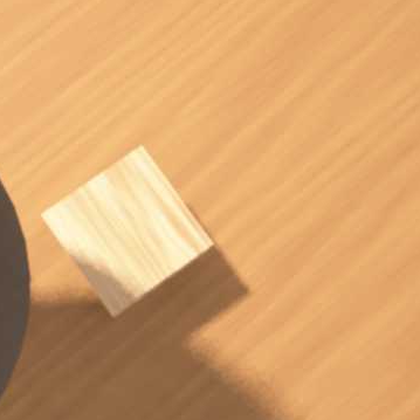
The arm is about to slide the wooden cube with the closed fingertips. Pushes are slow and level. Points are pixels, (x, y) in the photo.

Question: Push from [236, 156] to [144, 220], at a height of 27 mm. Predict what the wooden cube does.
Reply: It slides along with almost no turn.
